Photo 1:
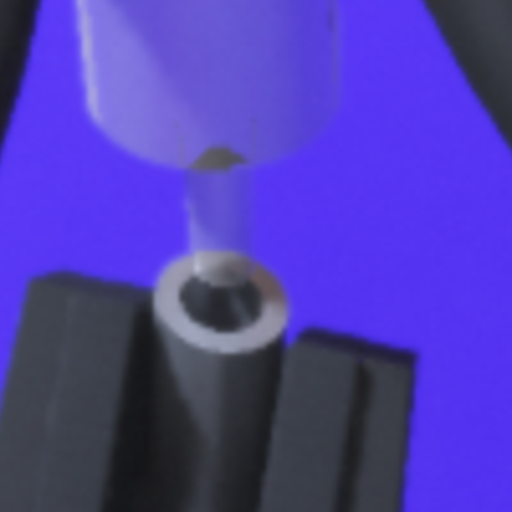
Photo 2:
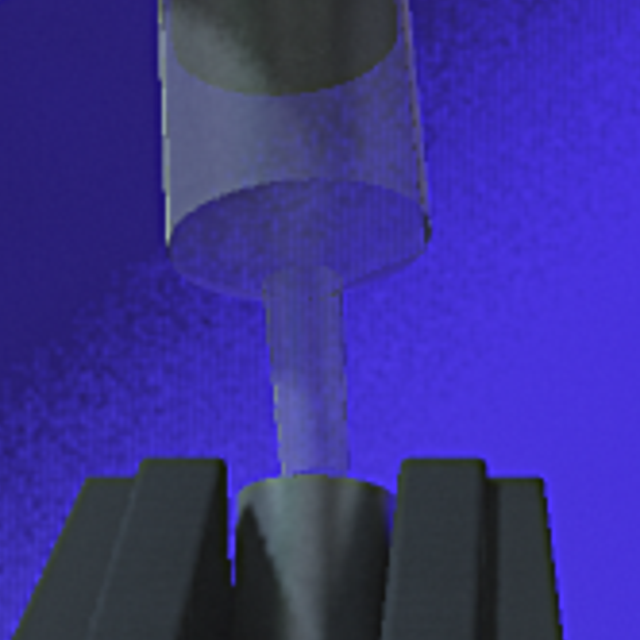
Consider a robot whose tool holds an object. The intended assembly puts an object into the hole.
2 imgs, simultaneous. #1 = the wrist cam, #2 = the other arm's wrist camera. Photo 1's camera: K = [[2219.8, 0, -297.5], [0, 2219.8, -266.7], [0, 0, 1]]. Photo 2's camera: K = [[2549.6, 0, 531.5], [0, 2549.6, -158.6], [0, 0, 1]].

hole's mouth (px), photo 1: (221, 300)
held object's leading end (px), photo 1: (224, 267)
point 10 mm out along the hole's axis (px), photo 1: (229, 204)
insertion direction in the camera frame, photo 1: [0.08, 0.82, 0.57]
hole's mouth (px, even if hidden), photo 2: (316, 498)
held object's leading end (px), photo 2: (316, 481)
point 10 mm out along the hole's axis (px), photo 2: (323, 342)
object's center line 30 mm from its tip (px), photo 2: (288, 66)
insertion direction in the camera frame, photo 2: [0.00, 0.85, -0.52]
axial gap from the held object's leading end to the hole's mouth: 1.6 mm
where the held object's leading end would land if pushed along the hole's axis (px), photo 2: (315, 507)
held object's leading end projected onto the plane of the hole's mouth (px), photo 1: (223, 282)
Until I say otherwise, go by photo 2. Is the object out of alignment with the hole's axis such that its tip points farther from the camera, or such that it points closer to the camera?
closer
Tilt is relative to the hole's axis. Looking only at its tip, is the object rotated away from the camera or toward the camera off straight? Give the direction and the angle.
Toward the camera, 5°
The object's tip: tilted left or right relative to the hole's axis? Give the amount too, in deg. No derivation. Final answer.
right, 6 deg
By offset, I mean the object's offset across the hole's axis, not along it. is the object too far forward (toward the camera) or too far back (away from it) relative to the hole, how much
too far back, 1.7 mm
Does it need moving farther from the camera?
No.
